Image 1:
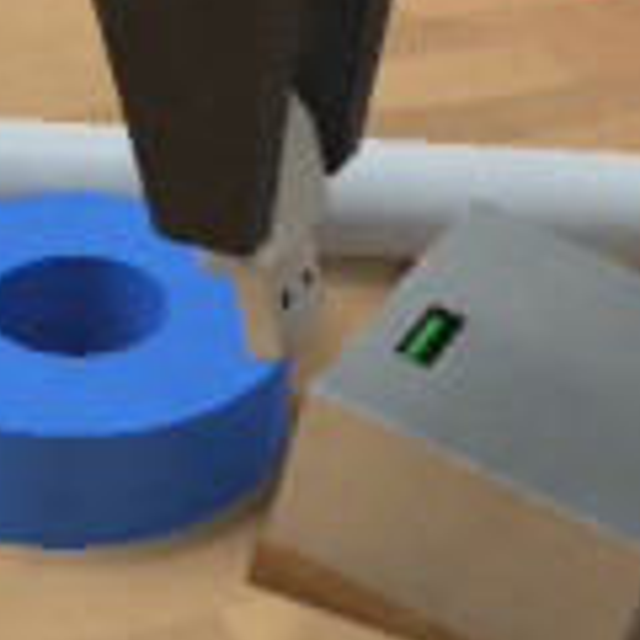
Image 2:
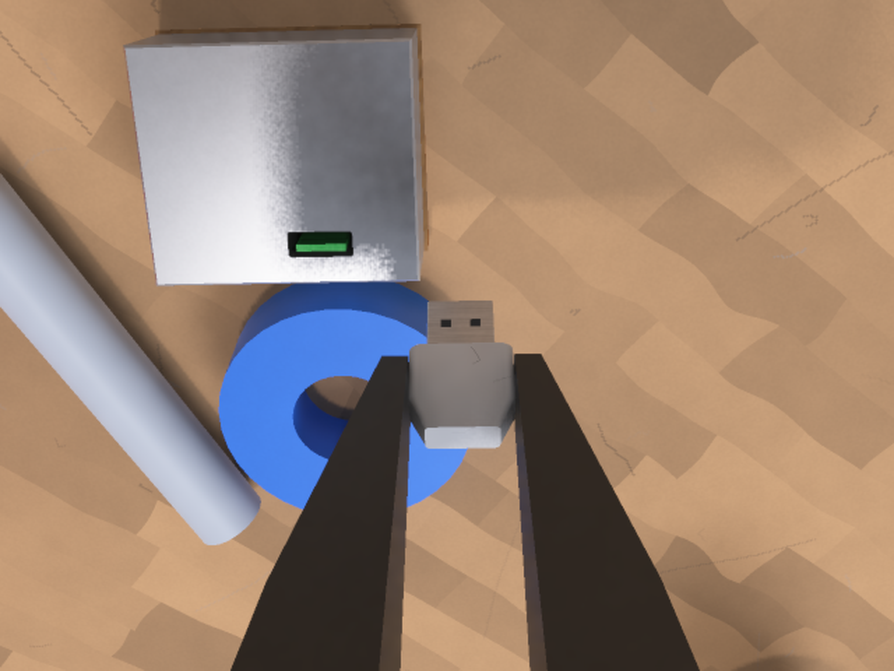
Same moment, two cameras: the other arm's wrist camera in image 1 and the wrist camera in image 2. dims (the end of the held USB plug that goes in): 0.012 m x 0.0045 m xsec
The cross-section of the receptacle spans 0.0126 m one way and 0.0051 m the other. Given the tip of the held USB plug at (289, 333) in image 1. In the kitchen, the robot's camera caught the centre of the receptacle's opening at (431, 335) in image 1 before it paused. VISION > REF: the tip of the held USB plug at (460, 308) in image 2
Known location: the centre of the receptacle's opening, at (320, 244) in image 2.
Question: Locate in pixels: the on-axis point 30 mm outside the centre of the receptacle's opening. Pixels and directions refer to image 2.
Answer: (296, 295)

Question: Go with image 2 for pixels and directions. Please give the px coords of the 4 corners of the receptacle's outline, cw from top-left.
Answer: (286, 232), (352, 230), (353, 256), (288, 257)

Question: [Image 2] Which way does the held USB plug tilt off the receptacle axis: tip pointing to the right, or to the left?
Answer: left

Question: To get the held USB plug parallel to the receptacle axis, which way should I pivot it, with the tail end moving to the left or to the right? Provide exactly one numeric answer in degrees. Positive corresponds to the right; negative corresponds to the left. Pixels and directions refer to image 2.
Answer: -7

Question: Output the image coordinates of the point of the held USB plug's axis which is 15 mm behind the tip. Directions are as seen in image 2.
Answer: (461, 371)

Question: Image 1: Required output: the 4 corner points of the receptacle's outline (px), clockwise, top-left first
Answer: (432, 303), (468, 319), (429, 369), (392, 351)

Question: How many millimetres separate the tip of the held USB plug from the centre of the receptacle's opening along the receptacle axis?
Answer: 11.7 mm

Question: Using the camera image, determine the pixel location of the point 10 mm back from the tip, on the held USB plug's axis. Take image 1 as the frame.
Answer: (271, 254)

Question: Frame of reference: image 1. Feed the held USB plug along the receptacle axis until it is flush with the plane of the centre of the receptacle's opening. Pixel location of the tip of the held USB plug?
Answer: (268, 413)

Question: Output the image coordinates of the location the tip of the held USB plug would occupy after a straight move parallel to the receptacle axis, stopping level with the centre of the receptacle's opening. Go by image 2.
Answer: (460, 287)

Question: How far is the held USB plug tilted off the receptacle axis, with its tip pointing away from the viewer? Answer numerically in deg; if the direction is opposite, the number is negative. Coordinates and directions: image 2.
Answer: -26

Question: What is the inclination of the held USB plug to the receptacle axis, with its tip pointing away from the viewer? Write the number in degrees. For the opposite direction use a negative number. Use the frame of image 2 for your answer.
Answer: -26

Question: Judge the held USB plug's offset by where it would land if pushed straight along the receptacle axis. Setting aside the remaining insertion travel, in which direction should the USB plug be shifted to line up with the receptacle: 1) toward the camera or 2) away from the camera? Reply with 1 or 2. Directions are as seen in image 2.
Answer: 1

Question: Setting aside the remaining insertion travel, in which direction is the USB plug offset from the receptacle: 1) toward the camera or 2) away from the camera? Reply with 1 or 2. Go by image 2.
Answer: 2

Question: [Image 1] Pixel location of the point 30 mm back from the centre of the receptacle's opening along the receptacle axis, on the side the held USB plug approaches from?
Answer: (491, 136)

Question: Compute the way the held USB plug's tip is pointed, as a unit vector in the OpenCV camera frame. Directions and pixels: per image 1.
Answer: [0.18, 0.95, 0.26]
